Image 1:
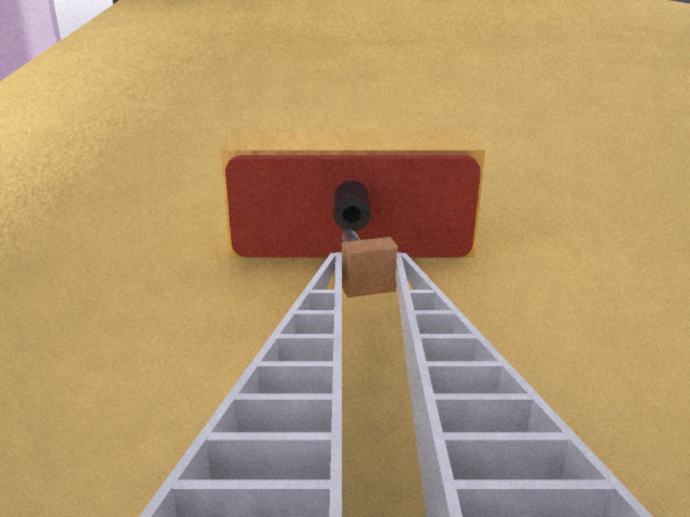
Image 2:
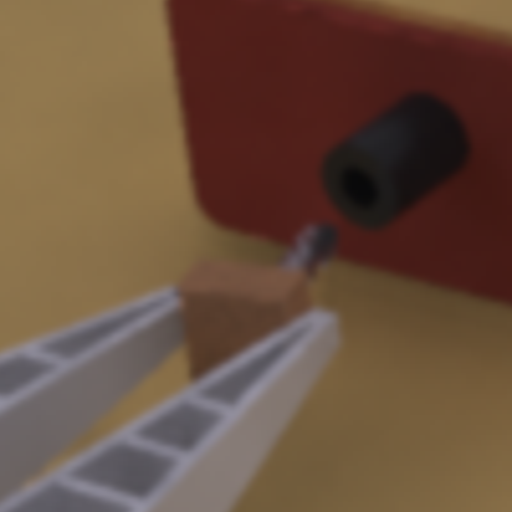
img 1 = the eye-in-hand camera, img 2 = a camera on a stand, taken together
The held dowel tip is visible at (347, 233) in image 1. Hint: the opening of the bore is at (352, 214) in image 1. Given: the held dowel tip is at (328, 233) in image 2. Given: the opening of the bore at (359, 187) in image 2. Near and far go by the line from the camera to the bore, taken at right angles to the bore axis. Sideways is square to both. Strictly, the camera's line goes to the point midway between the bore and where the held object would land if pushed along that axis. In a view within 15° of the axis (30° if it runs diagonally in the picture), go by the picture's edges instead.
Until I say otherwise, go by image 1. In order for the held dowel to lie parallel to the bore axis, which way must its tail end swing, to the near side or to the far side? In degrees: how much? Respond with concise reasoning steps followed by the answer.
Leading end at (347, 233)
20 mm back along its center line: (364, 260)
If it were straight, that would be at (347, 262)
The difference has a component of 0.4 px to the near side
At about 3.04 px/mm, that's 0.4 / 3.04 = 0.1 mm
Its tail end leans asin(0.1 / 20) = 0° that way
Final answer: 0°

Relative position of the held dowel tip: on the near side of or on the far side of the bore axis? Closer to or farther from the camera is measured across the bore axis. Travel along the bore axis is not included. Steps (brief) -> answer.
Image 1: leading end at (347, 233), bore at (352, 214)
Image 2: leading end at (328, 233), bore at (359, 187)
Let g be the gap along the axis, d the offset away from image 1's camera, and s the offset to the right in image 1
s ≈ -1.8 mm
In image 1 it looks 5.9 mm out along the axis: 0.39 g + 0.92 d + 0.01 s = 5.9
In image 2 it looks 6.5 mm out along the axis: 0.74 g + 0.41 d - 0.53 s = 6.5
Solving: g = 5.1 mm, d = 4.3 mm
Final answer: far side

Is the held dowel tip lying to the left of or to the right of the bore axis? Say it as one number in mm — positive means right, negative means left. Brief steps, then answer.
Leading end at (347, 233), bore at (352, 214)
Gap along the axis ≈ 5.2 mm
Pushed straight in, it lands at (346, 226)
Its miss has a component of 5.4 px left
Scale that way ≈ 3.08 px/mm
Offset = 5.4 / 3.08 = 1.8 mm
Final answer: -1.8

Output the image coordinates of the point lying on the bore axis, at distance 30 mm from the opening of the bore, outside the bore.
(353, 256)

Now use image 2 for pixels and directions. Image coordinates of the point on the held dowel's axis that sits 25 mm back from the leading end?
(248, 330)

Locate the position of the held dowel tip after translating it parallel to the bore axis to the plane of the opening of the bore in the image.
(352, 214)

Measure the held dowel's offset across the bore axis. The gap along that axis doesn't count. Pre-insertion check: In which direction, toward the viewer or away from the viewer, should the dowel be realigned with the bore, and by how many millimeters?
Toward the viewer, 4.0 mm

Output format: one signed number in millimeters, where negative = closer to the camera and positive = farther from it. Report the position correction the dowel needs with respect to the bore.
-4.0
